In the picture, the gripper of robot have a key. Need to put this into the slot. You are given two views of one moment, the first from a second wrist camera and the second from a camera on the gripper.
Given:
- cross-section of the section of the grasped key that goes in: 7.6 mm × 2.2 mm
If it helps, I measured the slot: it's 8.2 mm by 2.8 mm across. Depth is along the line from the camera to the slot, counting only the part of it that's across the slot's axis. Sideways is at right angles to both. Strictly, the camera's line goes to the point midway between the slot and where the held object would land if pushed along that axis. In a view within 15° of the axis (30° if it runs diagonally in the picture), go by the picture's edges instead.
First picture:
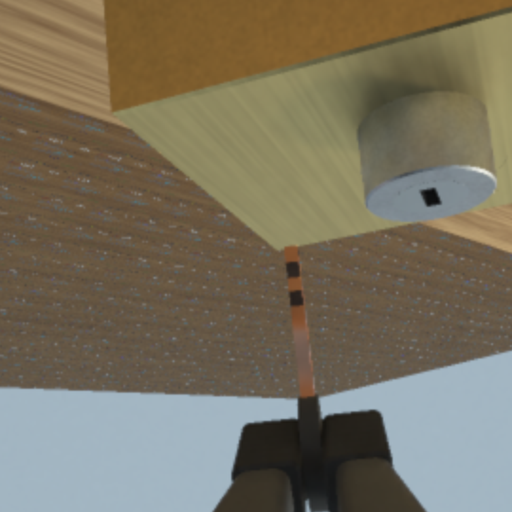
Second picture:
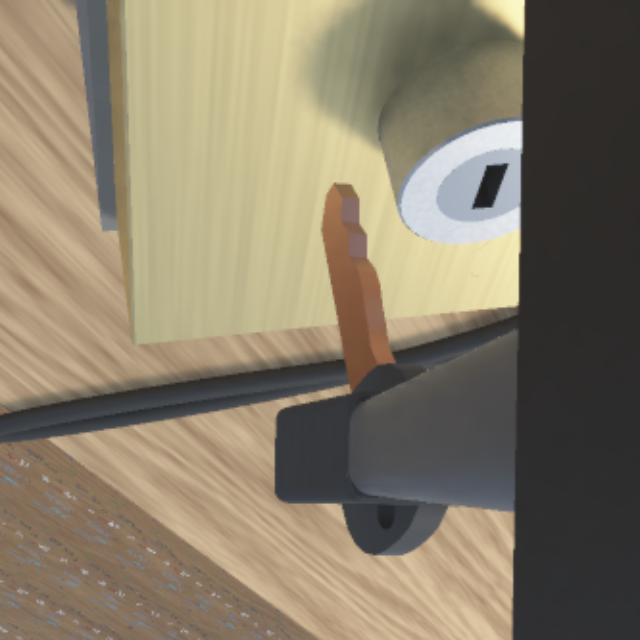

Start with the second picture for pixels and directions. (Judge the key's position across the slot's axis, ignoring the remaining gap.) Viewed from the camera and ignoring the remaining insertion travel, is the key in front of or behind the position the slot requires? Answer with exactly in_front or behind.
in_front

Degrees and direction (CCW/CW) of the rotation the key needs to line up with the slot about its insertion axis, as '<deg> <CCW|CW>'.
15 CCW

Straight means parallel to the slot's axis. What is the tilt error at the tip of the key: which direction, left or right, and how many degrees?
Right, 2°

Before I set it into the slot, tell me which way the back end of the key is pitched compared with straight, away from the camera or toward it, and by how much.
Away from the camera by 4°

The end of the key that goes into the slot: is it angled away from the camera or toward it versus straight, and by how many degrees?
Toward the camera, 4°

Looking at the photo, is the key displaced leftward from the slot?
Yes

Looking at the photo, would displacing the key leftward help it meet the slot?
No

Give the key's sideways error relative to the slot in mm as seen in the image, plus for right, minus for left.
-17.1 mm
